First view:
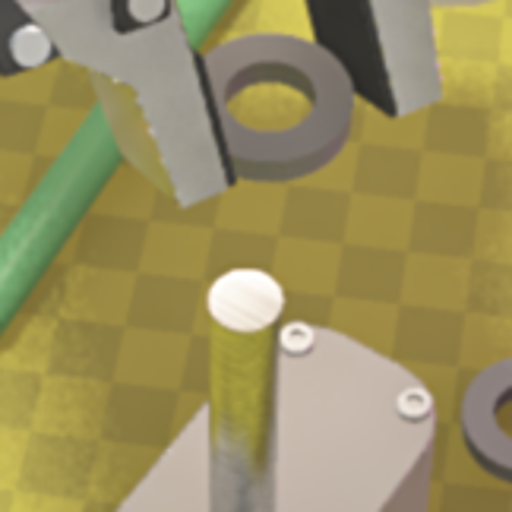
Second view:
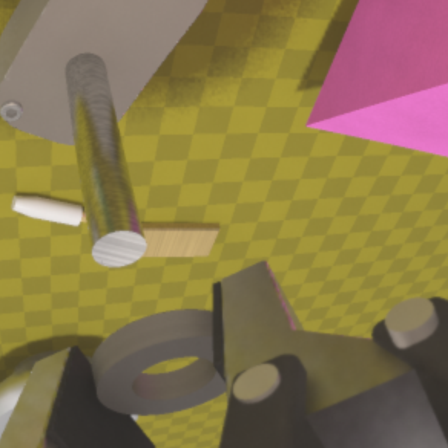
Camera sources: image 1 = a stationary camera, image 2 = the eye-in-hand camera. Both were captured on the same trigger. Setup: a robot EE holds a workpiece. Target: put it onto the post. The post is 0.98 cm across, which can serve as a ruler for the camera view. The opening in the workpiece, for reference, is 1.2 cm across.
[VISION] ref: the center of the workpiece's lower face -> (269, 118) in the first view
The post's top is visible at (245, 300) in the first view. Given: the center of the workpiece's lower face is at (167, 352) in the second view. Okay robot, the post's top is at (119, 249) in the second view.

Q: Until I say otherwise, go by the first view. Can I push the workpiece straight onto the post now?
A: No. Move the workpiece 3 mm to the left and 9 mm nearer to the camera. Then push it straight on.
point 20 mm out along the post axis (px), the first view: (247, 208)
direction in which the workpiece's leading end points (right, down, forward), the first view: [-0.07, 0.72, 0.69]
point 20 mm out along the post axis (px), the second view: (141, 345)
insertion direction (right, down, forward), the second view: [-0.33, -0.74, 0.59]
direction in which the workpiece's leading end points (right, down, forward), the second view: [-0.33, -0.74, 0.59]
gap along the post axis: 27 mm
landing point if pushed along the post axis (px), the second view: (131, 211)
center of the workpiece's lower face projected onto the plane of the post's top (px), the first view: (266, 245)
